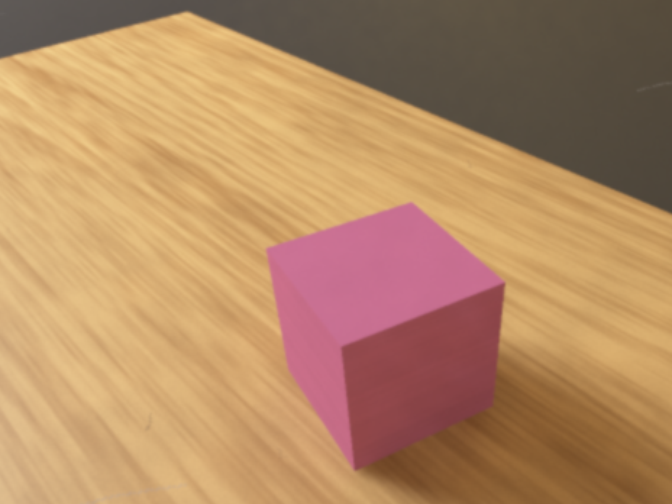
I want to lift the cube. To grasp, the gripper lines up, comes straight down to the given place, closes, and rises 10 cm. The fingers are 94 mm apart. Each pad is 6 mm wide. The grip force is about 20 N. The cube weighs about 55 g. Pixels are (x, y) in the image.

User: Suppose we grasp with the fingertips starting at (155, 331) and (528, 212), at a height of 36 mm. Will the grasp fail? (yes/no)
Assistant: no
